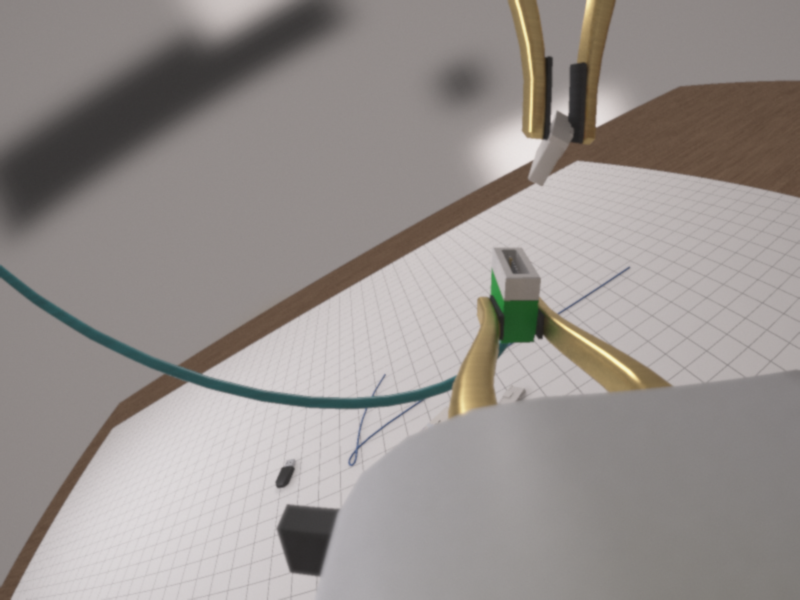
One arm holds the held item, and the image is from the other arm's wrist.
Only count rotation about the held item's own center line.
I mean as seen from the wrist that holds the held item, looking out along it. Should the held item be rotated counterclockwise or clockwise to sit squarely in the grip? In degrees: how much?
counterclockwise, 28 degrees

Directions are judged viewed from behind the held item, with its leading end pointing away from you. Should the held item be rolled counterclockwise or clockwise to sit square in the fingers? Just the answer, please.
counterclockwise

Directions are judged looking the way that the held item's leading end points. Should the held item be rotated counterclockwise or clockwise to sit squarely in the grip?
counterclockwise

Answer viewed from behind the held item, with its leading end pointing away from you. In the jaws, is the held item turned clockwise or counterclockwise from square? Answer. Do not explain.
clockwise
